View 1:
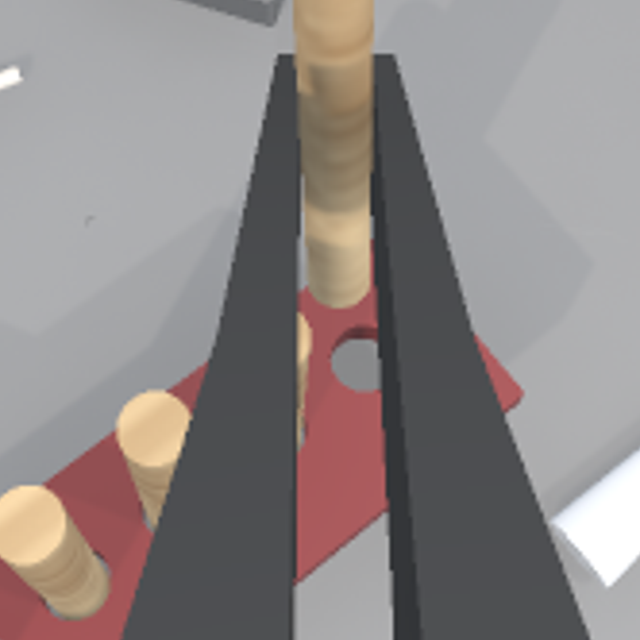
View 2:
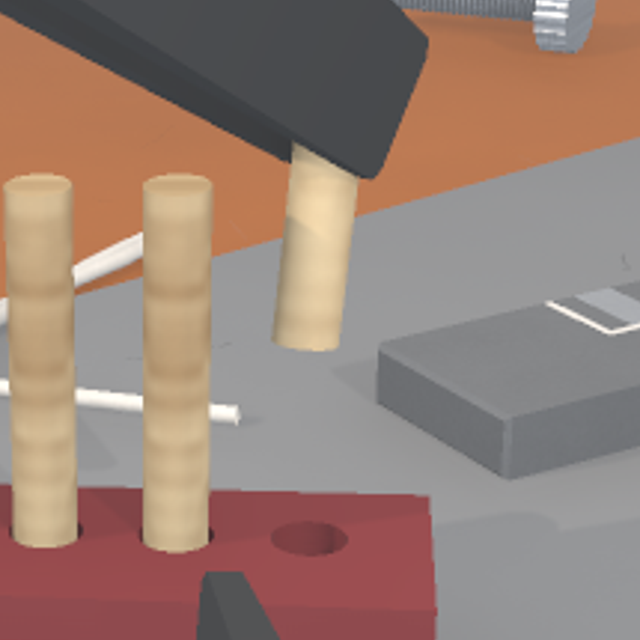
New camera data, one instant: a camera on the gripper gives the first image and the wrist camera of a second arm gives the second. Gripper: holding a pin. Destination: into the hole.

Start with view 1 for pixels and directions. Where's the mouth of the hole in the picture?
[363, 358]
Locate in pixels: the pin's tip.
[338, 280]
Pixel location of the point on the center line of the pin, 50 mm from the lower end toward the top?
[333, 27]
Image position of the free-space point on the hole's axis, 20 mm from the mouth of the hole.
[373, 316]
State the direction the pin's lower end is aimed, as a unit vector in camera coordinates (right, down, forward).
[0.02, 0.62, 0.78]
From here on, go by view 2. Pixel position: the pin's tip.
[304, 343]
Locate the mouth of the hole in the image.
[309, 538]
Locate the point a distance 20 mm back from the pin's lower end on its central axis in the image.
[324, 174]
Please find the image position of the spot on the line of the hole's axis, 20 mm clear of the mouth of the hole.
[314, 386]
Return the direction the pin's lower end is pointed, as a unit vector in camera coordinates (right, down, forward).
[-0.05, 0.95, 0.30]
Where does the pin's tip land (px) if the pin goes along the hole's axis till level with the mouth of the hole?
[299, 517]
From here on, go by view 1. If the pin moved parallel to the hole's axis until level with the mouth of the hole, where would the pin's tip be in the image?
[331, 331]
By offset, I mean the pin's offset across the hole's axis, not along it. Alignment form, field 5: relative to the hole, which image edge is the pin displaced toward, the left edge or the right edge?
Left edge
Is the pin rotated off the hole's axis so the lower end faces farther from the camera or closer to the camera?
Closer
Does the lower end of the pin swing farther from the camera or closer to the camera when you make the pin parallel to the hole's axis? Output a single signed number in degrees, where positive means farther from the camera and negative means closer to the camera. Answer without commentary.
11
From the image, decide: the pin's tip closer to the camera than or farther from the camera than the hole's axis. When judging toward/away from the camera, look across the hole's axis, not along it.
Farther
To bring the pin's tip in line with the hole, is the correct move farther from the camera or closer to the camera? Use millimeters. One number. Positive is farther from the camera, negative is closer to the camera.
-2.8
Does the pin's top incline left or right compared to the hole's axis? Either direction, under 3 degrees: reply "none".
Left
